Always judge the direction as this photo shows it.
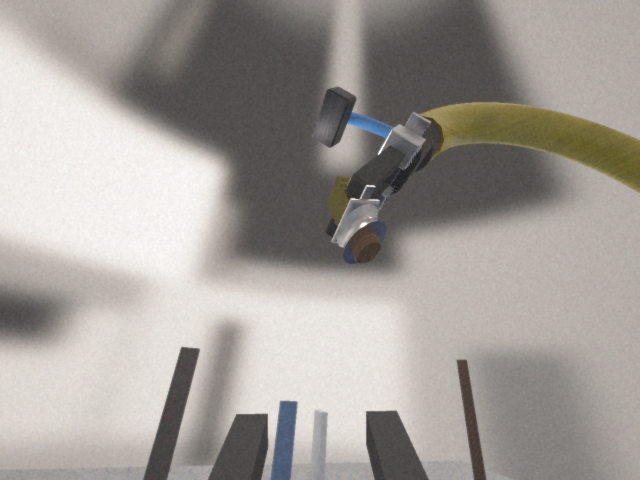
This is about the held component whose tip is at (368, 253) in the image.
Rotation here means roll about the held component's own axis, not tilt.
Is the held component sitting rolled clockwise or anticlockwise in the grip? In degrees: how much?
anticlockwise, 4°
